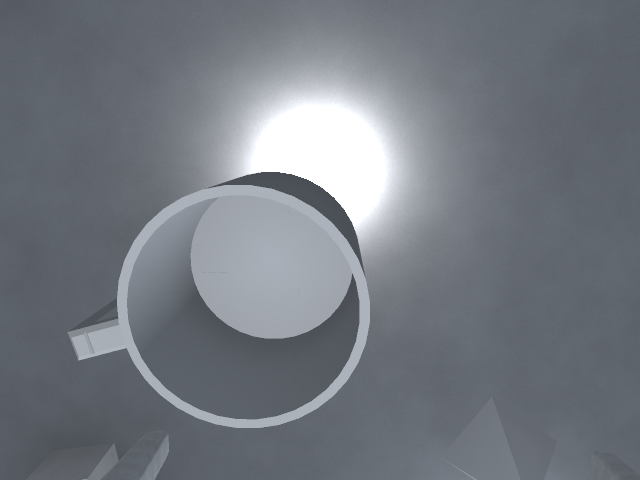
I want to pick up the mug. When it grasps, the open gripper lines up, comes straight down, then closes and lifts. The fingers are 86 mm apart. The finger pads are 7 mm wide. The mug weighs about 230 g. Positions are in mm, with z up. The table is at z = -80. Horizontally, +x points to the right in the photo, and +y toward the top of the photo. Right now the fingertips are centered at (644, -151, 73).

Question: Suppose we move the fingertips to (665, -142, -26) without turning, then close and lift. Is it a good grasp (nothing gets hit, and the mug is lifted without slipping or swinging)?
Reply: Yes
